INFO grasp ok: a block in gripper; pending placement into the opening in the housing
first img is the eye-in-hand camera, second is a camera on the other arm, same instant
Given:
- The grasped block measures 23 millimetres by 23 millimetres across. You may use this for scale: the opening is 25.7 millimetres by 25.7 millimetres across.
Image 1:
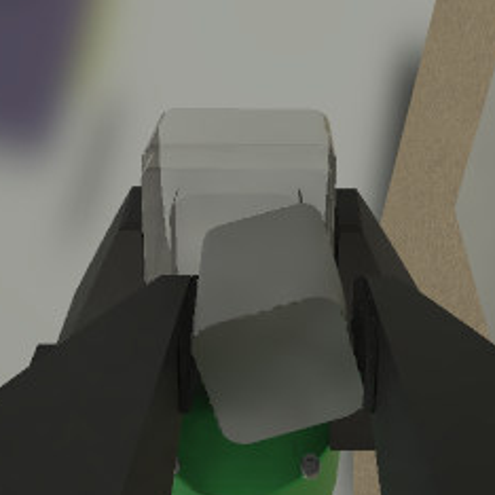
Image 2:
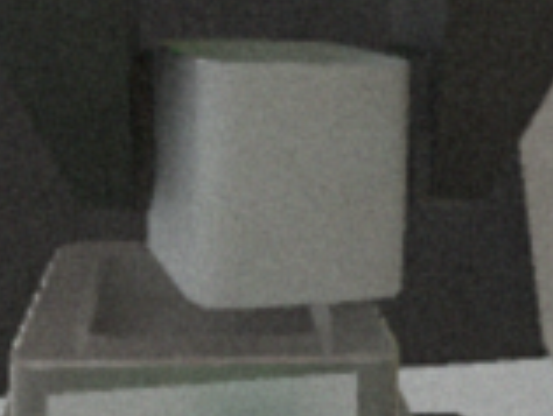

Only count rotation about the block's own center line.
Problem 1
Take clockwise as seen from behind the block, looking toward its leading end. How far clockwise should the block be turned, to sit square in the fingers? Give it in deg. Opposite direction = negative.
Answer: 16

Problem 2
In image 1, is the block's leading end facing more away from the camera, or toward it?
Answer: away
